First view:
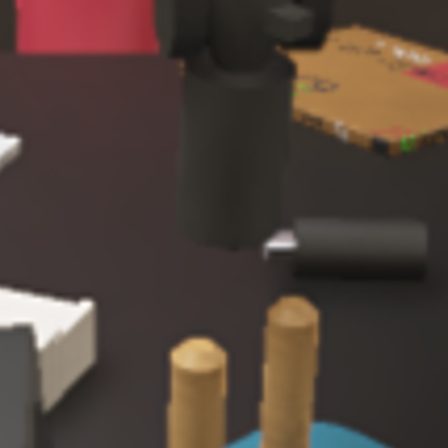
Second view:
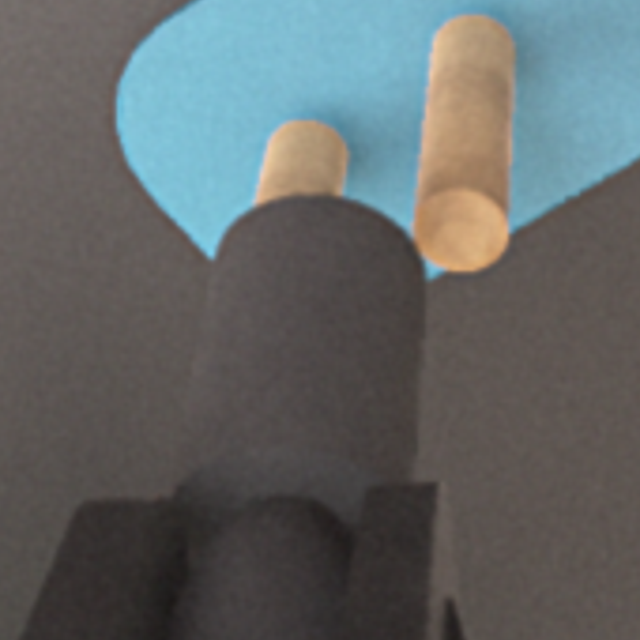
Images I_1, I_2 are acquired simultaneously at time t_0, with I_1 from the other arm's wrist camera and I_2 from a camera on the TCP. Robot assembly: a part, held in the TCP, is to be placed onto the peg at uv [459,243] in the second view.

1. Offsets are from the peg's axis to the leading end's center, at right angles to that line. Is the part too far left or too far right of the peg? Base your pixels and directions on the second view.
left
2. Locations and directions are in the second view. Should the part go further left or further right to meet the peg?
right
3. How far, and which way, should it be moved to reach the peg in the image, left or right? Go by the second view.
9 mm right
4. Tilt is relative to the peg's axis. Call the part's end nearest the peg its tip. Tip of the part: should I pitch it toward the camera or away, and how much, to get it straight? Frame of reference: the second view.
Away, 7.2°
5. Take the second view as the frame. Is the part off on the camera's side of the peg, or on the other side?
the camera's side
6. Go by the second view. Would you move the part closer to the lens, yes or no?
No
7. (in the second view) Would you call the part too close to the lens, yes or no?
Yes
